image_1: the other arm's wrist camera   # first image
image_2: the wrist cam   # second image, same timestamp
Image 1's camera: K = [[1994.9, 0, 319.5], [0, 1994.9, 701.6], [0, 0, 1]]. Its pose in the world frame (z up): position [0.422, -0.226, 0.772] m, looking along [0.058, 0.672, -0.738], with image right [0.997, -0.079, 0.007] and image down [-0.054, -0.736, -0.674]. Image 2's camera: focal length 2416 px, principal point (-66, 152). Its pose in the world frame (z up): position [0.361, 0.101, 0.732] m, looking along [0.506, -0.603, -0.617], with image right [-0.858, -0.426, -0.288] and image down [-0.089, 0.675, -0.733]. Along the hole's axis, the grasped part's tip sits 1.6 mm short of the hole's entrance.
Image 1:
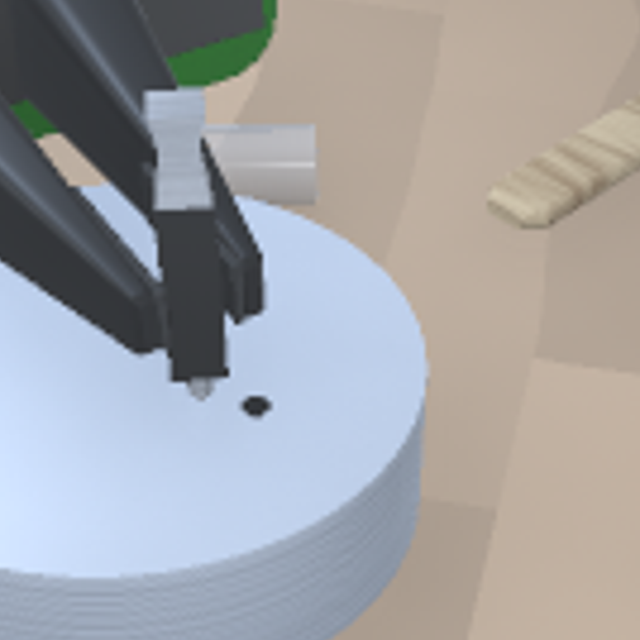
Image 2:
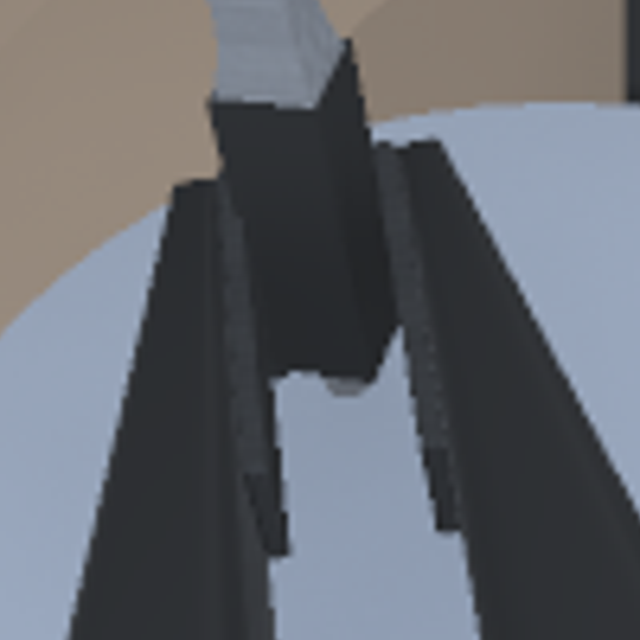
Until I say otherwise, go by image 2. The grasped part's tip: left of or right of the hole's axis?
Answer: Right
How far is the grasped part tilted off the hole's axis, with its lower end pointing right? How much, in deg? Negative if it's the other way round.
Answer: -1.6
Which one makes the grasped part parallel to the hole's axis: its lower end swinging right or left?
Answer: Right
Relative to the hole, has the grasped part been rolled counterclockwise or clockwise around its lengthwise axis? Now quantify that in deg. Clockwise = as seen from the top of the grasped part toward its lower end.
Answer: Can't tell exactly from this view: probably between 22.0° clockwise and 17.0° counterclockwise. I'd look again from closer, or from another side.
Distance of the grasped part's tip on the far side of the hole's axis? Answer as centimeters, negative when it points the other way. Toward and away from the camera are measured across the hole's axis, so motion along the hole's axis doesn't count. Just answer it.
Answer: -0.55
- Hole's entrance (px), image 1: (256, 405)
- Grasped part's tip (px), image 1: (200, 389)
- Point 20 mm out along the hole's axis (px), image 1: (253, 284)
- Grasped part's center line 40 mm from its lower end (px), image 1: (177, 130)
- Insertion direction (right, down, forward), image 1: [-0.01, 0.67, 0.74]
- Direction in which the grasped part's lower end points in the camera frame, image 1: [0.03, 0.67, 0.74]
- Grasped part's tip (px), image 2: (348, 380)
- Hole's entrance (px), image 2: (270, 362)
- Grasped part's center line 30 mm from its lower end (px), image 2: (281, 82)
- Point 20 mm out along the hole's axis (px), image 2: (214, 174)
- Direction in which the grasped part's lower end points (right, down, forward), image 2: [0.26, 0.73, 0.64]
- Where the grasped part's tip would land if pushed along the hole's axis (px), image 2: (352, 394)
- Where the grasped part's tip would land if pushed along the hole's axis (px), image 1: (201, 398)
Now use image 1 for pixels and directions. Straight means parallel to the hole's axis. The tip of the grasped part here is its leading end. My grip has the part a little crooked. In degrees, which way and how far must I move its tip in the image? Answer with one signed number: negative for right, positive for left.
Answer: 2.0°
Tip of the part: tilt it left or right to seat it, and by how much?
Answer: Left by 2.0°
